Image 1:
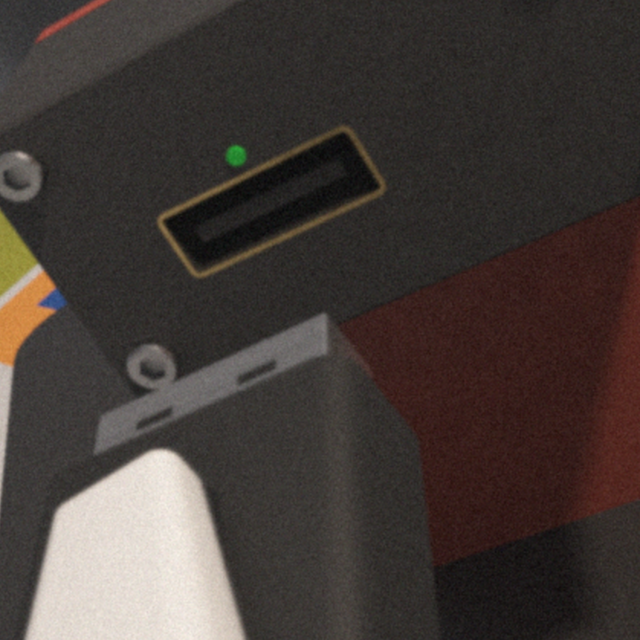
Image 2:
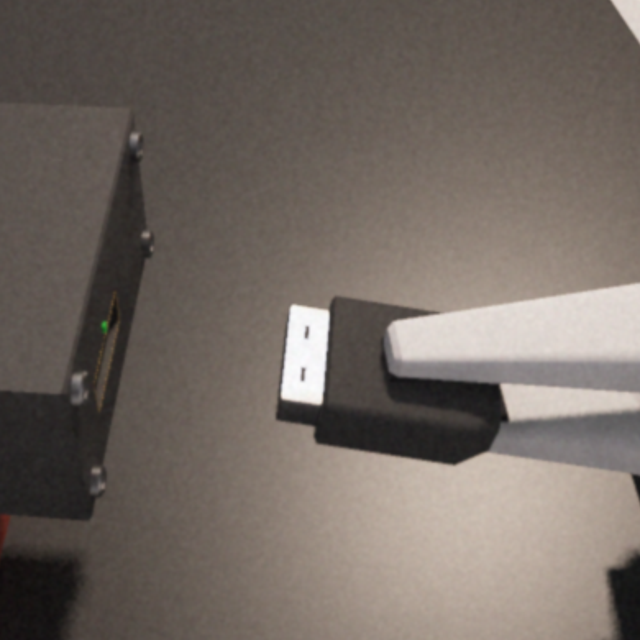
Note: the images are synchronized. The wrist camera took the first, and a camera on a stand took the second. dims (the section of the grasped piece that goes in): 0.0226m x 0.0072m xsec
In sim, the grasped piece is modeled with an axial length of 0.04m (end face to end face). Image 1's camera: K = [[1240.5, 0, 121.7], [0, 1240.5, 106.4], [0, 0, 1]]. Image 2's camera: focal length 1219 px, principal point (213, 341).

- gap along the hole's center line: 33.7 mm
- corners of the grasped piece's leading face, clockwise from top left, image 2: (290, 304), (280, 399), (274, 421), (285, 327)
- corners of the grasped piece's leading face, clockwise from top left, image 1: (99, 414), (325, 310), (373, 369), (148, 467)
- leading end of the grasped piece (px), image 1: (232, 393)
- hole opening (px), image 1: (268, 204)
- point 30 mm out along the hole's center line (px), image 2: (263, 360)
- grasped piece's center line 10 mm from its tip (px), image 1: (226, 485)
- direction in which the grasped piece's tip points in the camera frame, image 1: [0.12, -0.51, 0.85]
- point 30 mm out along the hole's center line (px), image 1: (237, 367)

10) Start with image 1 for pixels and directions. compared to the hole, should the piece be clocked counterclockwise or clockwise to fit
clockwise

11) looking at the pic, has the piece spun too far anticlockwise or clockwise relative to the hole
anticlockwise

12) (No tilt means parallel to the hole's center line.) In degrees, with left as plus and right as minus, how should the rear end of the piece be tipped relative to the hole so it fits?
+5°

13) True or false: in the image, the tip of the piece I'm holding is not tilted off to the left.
False
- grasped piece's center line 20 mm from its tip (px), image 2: (387, 378)
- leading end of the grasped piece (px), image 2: (282, 361)

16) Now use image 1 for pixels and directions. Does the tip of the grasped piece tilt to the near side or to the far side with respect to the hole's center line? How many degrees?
near side, 6 deg

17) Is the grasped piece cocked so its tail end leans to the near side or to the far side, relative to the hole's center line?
far side
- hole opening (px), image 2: (107, 350)
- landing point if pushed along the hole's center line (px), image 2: (107, 350)
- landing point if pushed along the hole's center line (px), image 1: (268, 204)
